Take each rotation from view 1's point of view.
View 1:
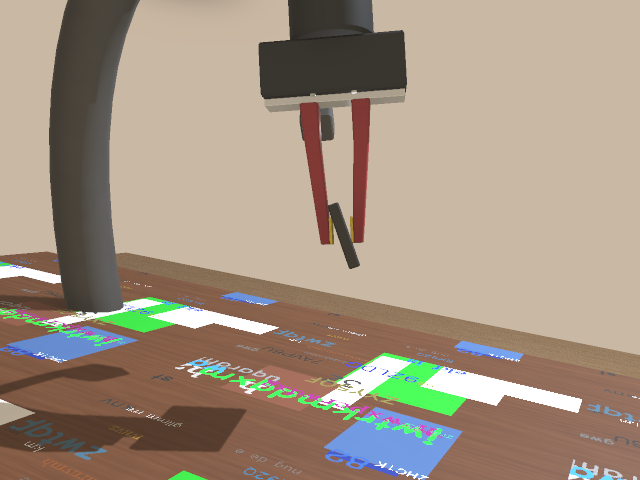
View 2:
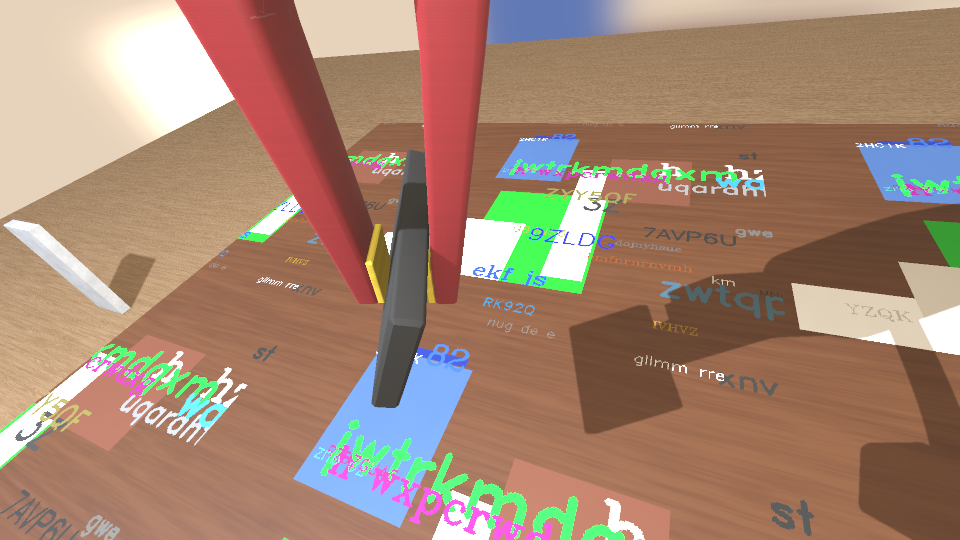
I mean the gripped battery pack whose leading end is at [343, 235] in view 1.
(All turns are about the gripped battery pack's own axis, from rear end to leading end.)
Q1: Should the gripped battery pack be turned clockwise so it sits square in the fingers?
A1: yes
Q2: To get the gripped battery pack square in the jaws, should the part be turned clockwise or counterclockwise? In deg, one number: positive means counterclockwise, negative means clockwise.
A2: -16
